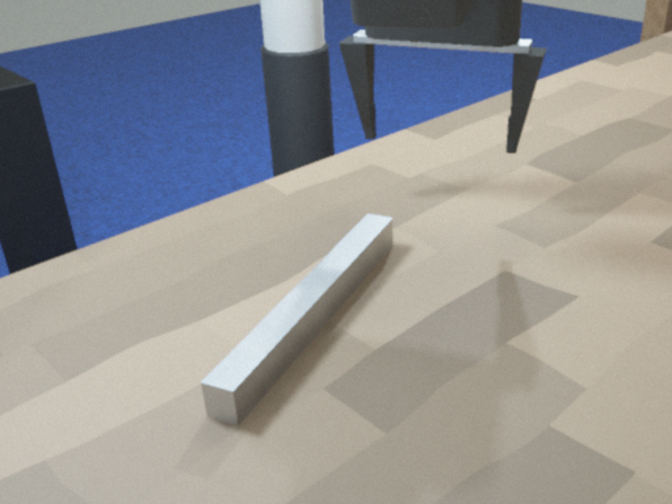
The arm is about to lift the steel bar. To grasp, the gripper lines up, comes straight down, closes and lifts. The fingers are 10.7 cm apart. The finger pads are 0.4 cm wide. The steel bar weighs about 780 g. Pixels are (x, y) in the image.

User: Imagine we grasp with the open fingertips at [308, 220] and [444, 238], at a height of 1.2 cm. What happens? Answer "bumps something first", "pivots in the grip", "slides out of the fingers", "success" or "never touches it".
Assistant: pivots in the grip
